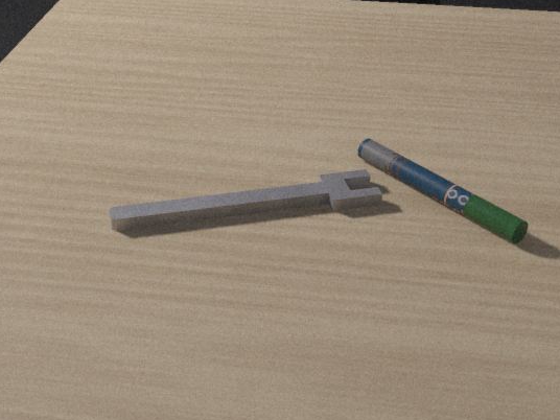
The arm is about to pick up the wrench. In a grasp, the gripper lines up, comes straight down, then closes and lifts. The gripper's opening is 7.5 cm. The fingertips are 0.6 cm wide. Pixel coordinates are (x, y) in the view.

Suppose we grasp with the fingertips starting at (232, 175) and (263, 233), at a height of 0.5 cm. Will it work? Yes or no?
Yes
